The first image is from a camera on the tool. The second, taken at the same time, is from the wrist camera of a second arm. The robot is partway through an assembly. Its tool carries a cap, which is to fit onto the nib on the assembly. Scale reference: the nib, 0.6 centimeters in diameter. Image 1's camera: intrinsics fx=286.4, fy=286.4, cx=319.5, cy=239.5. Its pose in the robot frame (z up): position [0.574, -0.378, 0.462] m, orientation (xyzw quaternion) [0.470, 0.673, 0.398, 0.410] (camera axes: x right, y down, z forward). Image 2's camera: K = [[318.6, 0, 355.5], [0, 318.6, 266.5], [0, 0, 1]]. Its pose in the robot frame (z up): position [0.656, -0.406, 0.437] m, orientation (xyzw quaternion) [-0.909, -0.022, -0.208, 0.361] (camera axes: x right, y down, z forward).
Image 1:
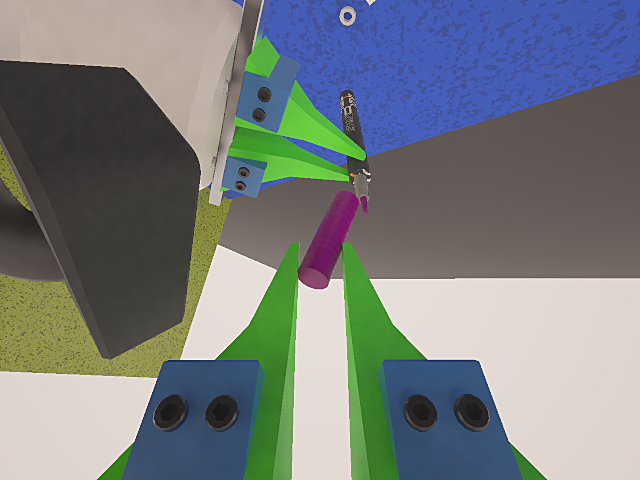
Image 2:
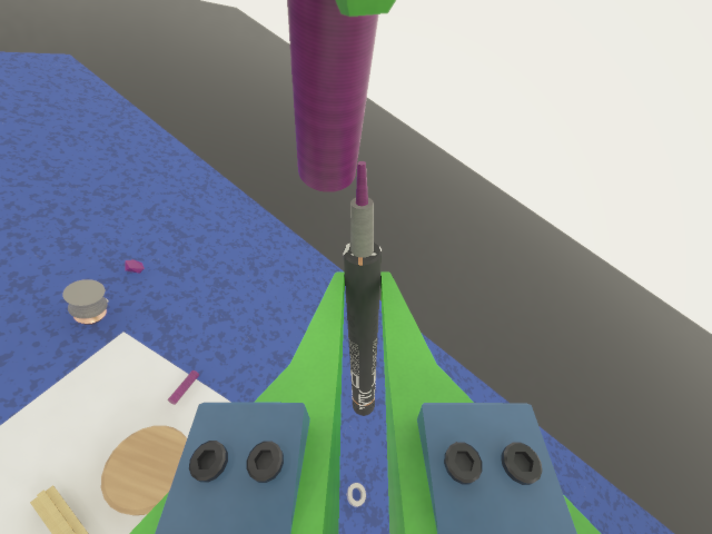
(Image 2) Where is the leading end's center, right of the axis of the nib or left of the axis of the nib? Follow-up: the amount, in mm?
left, 6.8 mm

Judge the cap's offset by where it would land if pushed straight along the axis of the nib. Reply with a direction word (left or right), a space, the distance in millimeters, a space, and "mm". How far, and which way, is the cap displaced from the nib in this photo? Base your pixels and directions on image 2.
left 6.8 mm

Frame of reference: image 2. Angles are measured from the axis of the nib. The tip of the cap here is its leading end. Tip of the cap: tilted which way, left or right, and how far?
7° to the left

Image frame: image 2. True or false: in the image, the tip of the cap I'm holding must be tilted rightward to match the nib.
True

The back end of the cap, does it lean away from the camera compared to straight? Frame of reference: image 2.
No

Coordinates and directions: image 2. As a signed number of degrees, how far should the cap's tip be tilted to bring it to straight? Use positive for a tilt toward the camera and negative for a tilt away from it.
+18°

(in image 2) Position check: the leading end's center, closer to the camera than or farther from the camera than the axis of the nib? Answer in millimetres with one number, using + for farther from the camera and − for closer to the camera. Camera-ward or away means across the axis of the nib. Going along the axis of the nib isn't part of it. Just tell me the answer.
-12.1

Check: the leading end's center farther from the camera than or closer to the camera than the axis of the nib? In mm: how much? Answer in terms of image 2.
closer, 12.1 mm
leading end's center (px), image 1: [346, 201]
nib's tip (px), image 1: [365, 213]
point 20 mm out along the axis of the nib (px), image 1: [371, 250]
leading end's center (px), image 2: [327, 171]
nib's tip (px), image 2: [361, 163]
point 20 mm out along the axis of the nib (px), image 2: [360, 52]
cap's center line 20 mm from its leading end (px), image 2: [332, 50]
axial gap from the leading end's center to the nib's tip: 4.5 mm
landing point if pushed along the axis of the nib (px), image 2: [329, 194]
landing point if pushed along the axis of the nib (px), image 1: [345, 193]
